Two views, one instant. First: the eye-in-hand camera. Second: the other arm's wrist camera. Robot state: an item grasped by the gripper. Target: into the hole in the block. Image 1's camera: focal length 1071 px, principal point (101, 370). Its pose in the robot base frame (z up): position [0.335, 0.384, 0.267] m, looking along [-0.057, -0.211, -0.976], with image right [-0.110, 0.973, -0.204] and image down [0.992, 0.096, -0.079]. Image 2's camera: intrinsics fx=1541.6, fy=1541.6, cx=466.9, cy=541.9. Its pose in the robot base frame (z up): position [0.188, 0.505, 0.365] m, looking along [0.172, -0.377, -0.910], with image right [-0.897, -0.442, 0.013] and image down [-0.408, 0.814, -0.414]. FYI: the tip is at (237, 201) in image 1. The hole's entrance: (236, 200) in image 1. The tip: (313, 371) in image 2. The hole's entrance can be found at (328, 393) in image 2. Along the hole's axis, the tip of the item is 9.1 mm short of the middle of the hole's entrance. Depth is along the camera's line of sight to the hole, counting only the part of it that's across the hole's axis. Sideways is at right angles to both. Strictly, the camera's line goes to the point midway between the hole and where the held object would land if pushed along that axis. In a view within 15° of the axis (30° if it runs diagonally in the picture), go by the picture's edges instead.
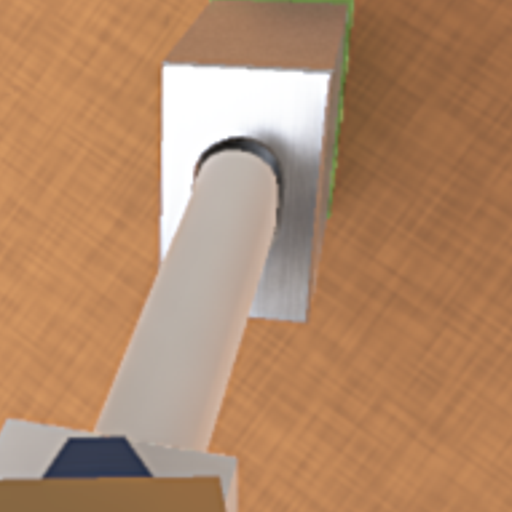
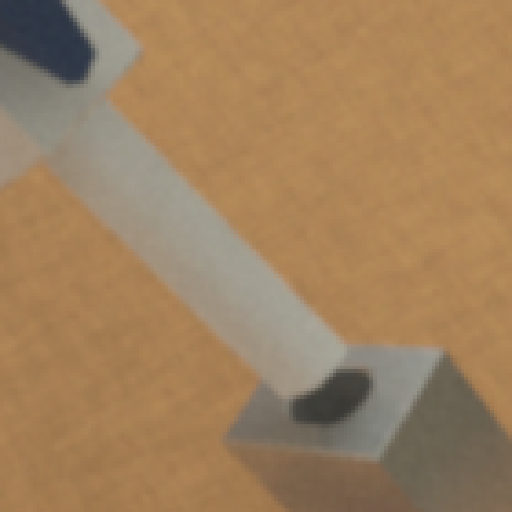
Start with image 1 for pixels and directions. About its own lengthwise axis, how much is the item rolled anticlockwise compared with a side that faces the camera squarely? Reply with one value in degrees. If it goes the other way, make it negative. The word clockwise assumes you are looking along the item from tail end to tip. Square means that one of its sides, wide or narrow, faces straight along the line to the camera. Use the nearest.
16

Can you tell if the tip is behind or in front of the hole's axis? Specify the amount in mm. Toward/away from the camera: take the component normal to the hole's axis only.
3.5 mm in front

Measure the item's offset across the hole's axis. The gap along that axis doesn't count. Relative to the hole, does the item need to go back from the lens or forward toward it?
Back from the lens, 3.5 mm.

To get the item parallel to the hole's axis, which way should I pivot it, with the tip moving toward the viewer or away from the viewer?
Away

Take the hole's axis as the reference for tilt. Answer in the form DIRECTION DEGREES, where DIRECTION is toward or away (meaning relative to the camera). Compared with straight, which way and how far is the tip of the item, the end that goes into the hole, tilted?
toward 17
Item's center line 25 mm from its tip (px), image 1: (205, 290)
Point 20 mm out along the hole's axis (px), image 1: (221, 240)
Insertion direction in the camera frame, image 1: [0.24, -0.48, 0.84]
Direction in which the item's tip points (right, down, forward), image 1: [0.29, -0.70, 0.65]
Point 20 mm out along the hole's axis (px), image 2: (277, 334)
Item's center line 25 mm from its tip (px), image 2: (232, 290)
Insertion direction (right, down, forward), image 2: [0.48, 0.58, 0.66]
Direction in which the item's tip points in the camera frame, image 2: [0.64, 0.64, 0.42]
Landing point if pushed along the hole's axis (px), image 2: (335, 398)
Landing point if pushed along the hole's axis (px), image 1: (243, 184)

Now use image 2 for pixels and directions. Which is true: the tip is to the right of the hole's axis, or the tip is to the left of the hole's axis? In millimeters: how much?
0.6 mm right

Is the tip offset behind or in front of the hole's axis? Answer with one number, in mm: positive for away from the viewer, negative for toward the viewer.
-3.5

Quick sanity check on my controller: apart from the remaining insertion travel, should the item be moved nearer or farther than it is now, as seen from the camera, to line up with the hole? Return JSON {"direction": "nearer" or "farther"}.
{"direction": "farther"}
